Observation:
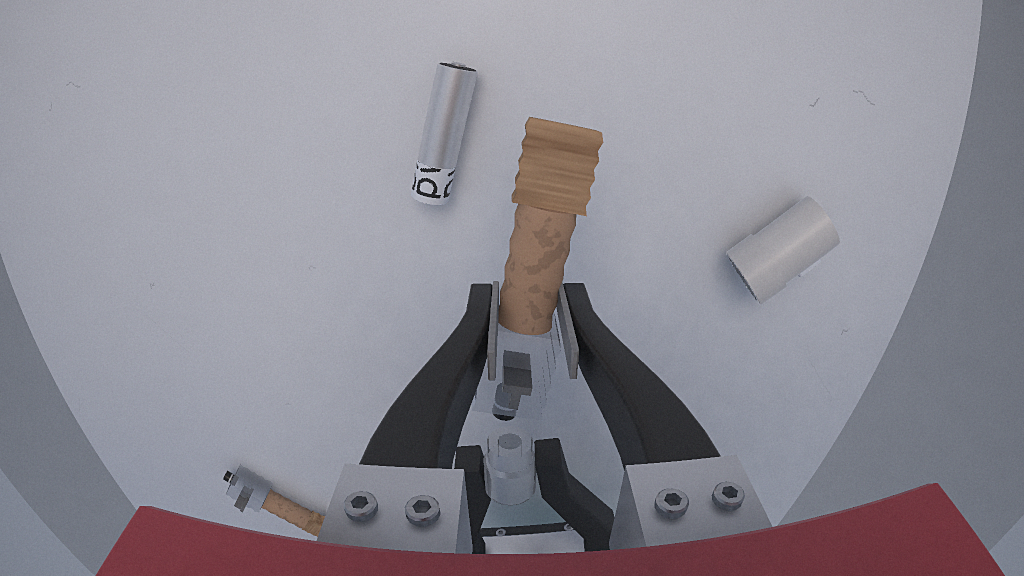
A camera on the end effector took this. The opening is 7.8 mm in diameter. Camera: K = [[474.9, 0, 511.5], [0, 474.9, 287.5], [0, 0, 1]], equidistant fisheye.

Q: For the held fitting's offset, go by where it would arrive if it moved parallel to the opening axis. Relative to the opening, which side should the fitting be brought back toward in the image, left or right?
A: Right

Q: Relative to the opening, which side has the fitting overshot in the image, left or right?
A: Left

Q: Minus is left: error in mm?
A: -2 mm

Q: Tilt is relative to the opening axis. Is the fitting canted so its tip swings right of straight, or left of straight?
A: Left

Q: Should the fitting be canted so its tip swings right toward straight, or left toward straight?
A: Right
